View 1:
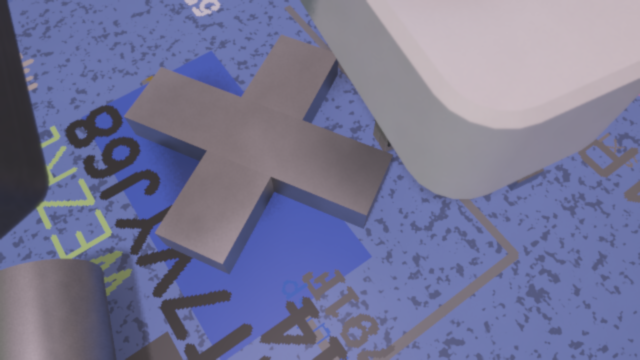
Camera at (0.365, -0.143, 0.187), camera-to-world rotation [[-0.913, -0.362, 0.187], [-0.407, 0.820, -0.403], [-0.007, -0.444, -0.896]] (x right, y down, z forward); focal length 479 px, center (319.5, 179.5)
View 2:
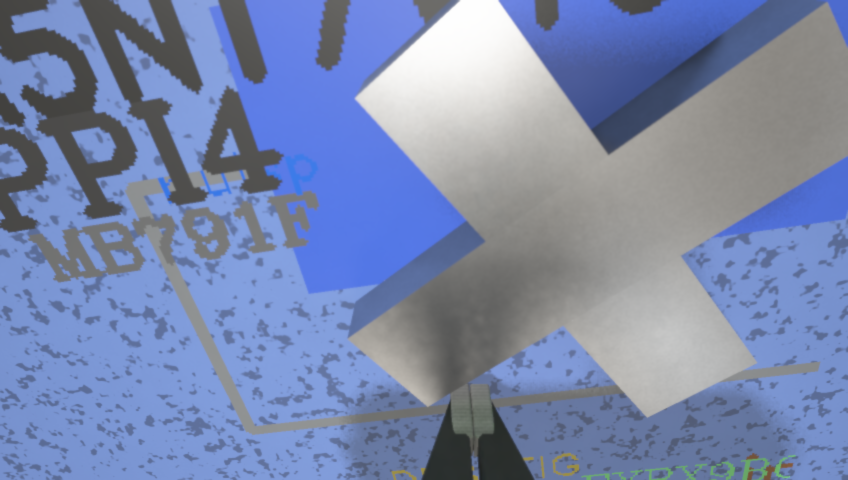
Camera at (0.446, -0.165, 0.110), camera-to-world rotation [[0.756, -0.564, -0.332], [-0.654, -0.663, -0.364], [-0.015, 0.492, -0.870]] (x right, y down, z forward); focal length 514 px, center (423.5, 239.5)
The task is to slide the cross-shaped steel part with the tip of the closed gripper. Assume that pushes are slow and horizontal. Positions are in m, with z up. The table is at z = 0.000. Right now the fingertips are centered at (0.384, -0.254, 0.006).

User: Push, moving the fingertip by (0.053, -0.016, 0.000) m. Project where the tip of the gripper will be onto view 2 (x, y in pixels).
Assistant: (672, 332)

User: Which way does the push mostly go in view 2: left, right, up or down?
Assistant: right

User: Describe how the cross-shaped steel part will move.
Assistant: It slides, and turns counterclockwise by about 20° (seen from above).
